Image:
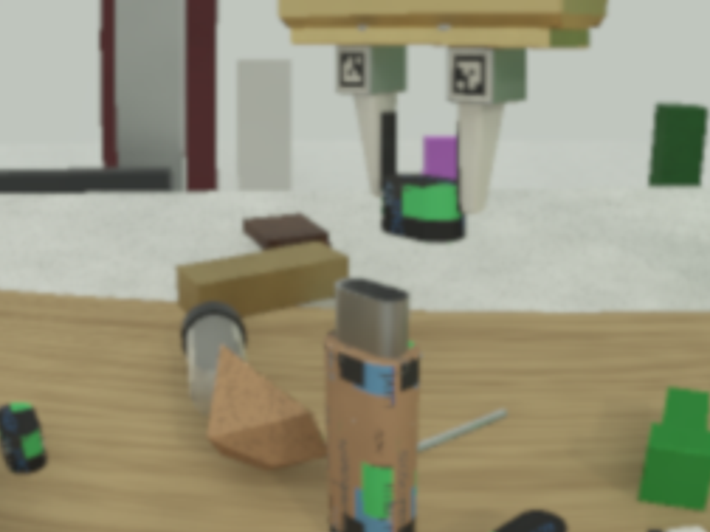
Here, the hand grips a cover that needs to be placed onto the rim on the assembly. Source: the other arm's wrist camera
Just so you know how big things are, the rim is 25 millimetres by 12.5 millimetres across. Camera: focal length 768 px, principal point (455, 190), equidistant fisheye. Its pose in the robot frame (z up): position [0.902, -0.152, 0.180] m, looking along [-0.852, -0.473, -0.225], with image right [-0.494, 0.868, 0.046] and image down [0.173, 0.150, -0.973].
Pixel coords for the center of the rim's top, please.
(372, 289)
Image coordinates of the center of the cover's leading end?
(423, 232)
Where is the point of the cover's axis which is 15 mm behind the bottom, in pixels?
(422, 189)
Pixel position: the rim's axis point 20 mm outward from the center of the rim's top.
(373, 225)
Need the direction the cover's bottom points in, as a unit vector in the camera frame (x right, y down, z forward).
[-0.01, 0.98, 0.21]
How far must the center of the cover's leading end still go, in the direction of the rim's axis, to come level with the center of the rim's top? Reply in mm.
9.4 mm
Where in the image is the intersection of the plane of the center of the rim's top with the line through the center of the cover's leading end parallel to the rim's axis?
(422, 259)
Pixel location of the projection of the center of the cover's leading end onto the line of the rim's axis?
(372, 259)
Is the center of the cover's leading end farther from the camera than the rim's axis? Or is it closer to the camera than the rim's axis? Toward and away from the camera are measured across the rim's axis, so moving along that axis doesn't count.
farther
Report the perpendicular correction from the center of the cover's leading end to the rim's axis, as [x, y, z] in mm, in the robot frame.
[33.6, 3.3, 0.0]
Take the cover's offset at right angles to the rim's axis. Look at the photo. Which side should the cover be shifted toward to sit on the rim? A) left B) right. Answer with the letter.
A
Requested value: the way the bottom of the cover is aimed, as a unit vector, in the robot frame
[-0.01, 0.04, -1.00]
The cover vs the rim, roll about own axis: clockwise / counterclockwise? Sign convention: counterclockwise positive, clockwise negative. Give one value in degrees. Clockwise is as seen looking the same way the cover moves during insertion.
-3
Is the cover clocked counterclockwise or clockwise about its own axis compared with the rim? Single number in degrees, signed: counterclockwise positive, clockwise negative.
-3
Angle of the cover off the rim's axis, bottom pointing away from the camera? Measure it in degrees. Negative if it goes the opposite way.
-1
